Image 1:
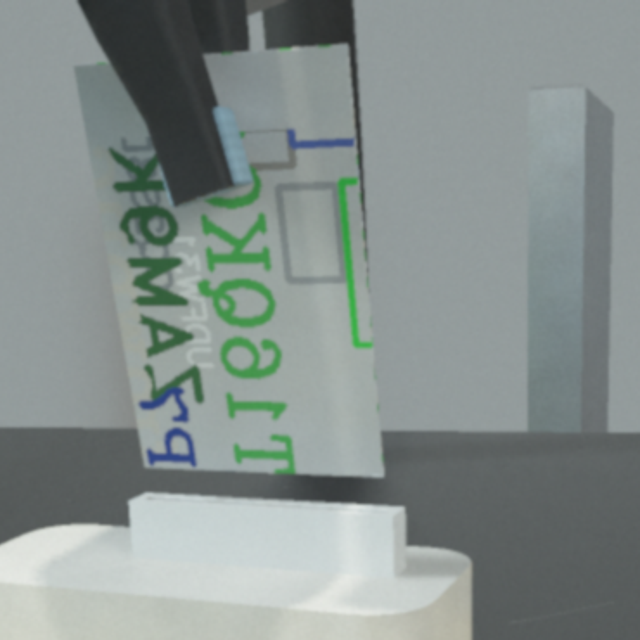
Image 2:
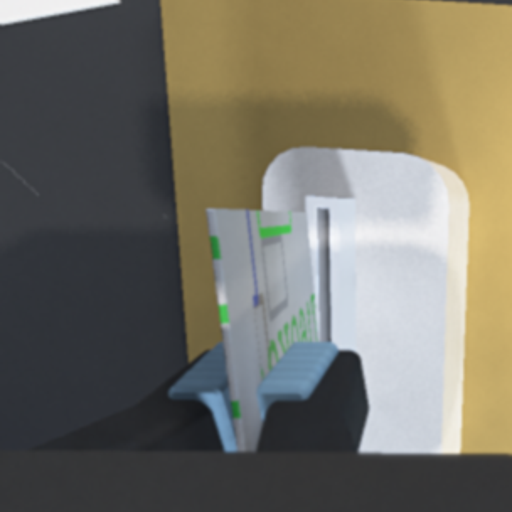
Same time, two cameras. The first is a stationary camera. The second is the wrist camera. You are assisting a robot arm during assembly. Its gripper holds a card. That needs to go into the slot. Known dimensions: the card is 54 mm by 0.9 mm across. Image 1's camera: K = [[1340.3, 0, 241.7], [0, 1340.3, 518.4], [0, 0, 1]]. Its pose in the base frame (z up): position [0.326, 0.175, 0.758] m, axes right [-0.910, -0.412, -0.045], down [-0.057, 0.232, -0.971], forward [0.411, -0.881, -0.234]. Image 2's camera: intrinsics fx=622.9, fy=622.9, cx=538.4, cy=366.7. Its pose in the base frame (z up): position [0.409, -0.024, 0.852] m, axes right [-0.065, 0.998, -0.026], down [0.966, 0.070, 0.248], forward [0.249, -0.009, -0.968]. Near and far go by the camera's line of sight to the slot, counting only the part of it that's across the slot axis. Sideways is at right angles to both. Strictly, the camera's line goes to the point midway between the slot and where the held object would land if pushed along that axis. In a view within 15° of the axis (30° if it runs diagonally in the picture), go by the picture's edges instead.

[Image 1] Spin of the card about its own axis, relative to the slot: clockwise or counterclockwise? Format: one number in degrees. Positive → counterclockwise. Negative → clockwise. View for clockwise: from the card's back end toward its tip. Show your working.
Across its tip, its midline runs from [151, 467] to [377, 476]
Matched to the slot, that would run from [154, 463] to [374, 480]
So it's rolled about 4° counterclockwise
Final answer: 4

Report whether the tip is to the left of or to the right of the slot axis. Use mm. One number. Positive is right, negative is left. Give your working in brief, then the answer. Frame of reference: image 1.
Tip at [260, 471], slot at [262, 504]
Gap along the axis ≈ 7.1 mm
Pushed straight in, it lands at [262, 504]
Its miss has a component of 0.5 px left
Scale that way ≈ 4.65 px/mm
Offset = 0.5 / 4.65 = 0.1 mm
Final answer: -0.1

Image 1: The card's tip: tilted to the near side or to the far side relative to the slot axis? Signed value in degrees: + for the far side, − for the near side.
14

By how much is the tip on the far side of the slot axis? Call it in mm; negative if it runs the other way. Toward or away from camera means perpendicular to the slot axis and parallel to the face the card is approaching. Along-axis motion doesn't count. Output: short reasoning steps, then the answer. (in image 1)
Image 1: tip at [260, 471], slot at [262, 504]
Image 2: tip at [315, 324], slot at [324, 319]
Let g be the gap along the axis, d the offset away from image 1's camera, and s the offset to the right in image 1
s ≈ -0.1 mm
In image 1 it looks 6.9 mm out along the axis: 0.97 g + 0.22 d = 6.9
In image 2 it looks 2.5 mm out along the axis: 0.39 g + 0.92 d - 0.08 s = 2.5
Solving: g = 7.2 mm, d = -0.3 mm
Final answer: -0.3

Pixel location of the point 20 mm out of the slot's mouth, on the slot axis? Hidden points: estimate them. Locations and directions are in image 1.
[258, 412]

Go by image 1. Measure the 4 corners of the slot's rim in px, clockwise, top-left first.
[144, 499], [150, 495], [389, 509], [385, 512]

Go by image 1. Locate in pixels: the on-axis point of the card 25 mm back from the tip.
[246, 363]

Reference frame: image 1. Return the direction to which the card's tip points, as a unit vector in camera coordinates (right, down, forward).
[0.12, 0.88, 0.47]

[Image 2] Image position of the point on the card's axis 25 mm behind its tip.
[303, 344]

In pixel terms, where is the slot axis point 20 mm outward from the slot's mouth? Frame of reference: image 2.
[293, 334]

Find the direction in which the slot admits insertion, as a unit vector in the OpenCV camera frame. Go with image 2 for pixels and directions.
[0.03, -0.25, 0.97]

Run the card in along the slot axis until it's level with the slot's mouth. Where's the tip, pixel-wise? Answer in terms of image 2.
[325, 319]

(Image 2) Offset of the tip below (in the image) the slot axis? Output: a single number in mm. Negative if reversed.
0.1

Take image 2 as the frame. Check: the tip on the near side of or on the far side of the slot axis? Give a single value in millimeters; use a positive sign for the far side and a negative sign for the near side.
-0.3
